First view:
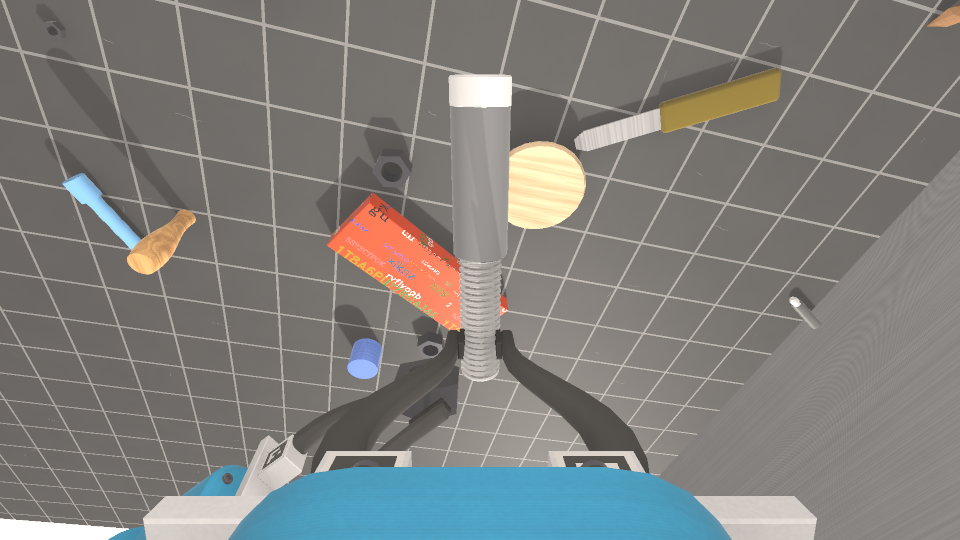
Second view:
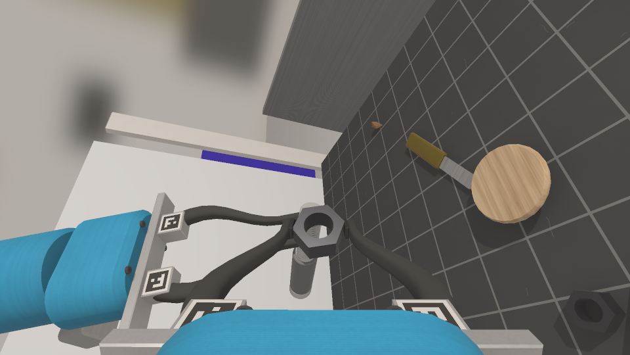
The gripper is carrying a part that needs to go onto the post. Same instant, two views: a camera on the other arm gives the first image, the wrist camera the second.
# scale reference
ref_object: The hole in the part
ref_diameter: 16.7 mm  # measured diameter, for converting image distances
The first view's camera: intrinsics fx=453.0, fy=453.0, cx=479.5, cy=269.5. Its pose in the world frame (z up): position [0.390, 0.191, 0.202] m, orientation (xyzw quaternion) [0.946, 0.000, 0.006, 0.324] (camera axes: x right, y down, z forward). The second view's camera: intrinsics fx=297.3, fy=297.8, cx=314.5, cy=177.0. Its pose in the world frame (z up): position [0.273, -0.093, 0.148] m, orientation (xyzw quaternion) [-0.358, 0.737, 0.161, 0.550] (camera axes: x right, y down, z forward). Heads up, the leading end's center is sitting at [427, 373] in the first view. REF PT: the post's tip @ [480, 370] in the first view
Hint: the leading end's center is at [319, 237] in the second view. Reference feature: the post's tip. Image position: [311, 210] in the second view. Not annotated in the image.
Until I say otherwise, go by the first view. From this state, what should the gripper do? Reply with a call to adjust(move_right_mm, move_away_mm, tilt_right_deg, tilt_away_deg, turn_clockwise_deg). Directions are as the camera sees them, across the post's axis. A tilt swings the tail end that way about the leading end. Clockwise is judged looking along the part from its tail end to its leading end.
adjust(21.6, -2.6, 4, 8, 0)
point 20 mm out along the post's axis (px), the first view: [480, 409]
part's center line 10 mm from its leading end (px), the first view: [427, 394]
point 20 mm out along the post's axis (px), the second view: [314, 189]
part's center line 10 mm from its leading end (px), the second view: [318, 228]
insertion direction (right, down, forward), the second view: [-0.10, 0.71, 0.70]
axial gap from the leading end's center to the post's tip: 2 mm
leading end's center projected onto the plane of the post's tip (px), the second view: [318, 239]
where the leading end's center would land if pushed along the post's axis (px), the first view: [427, 369]

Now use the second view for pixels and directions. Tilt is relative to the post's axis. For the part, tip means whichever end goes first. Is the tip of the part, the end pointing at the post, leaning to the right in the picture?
Yes

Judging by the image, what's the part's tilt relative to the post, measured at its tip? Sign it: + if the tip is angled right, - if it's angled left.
6.7°
